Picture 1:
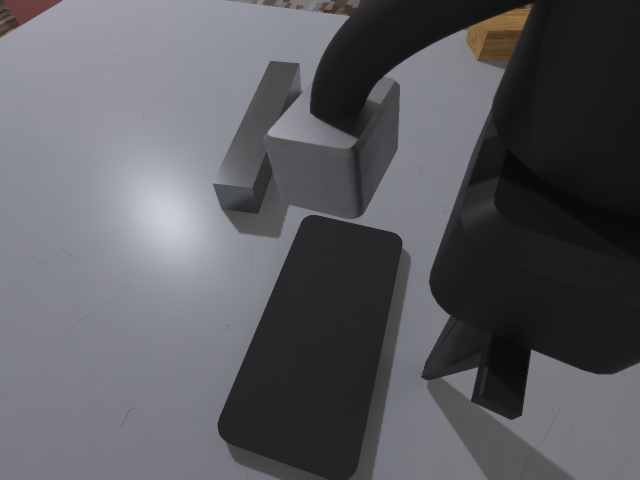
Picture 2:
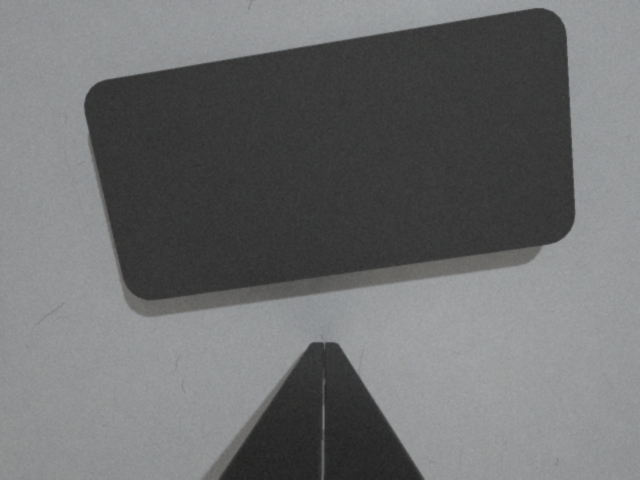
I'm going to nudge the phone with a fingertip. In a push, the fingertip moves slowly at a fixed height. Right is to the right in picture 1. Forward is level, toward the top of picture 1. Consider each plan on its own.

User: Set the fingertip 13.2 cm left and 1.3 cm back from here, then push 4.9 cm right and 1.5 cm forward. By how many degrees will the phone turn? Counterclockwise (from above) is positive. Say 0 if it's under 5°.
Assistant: 10

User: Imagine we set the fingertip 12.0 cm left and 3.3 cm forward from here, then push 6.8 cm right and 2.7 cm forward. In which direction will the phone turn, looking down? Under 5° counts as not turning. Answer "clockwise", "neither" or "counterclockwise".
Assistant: clockwise

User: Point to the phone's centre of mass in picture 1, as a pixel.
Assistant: (324, 322)

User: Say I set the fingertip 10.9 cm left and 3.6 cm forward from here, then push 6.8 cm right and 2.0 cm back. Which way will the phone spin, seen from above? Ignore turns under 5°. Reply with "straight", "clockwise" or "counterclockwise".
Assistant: counterclockwise

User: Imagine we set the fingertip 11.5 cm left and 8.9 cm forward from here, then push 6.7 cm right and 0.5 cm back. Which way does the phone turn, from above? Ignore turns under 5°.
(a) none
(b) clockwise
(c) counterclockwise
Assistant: b

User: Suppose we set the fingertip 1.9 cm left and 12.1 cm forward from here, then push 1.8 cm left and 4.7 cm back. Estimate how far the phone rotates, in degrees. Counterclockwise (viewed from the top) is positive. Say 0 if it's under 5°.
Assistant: 0
